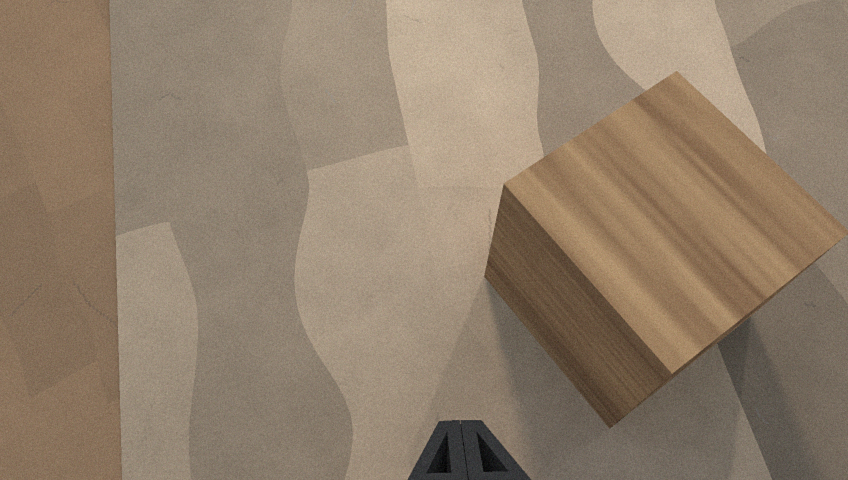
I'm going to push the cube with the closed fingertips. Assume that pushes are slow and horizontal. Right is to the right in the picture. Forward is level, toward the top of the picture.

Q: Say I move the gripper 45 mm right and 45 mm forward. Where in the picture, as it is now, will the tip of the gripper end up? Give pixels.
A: [645, 248]

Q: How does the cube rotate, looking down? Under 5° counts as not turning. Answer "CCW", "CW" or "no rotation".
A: no rotation
